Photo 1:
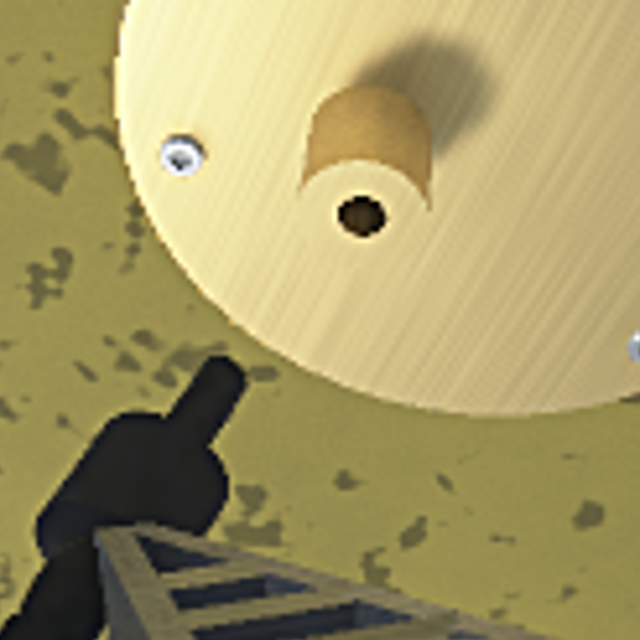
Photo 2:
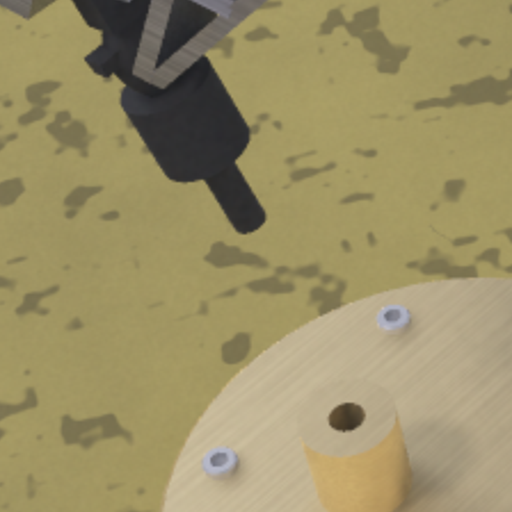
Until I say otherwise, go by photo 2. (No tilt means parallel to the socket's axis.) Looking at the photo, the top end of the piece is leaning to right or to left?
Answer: left
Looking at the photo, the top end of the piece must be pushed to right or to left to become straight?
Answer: right
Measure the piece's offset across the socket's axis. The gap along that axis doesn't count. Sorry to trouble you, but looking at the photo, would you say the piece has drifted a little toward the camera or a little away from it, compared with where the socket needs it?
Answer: away
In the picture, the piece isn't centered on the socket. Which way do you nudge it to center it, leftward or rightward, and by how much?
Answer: Rightward, 4.9 mm
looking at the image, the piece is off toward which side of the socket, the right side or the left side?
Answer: the left side
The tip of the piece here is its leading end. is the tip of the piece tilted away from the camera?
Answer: no
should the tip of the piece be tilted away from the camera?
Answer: yes
